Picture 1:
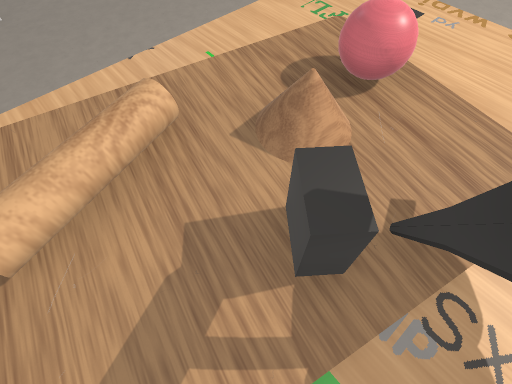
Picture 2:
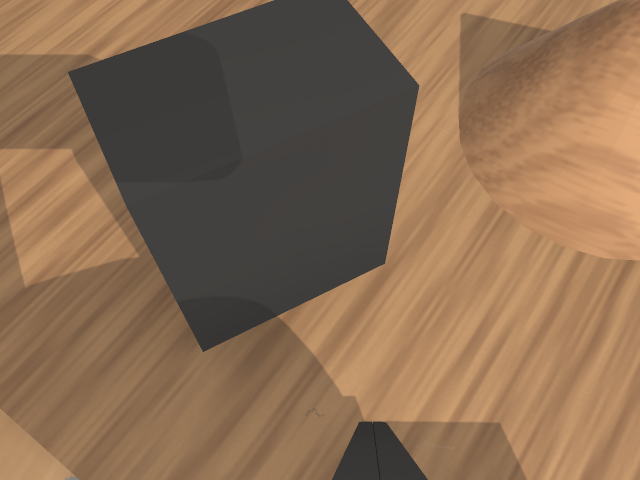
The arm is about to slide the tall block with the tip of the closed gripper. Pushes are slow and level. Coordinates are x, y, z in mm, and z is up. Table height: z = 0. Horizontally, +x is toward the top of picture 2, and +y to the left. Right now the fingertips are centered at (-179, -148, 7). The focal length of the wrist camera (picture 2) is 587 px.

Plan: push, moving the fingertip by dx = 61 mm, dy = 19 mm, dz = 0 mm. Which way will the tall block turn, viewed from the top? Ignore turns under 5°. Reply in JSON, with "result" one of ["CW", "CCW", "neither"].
{"result": "CCW"}

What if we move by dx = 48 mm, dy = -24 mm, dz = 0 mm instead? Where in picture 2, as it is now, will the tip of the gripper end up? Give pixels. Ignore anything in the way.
(457, 232)

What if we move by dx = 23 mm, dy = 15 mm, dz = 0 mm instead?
(303, 326)

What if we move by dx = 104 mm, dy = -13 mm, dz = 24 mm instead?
(409, 8)
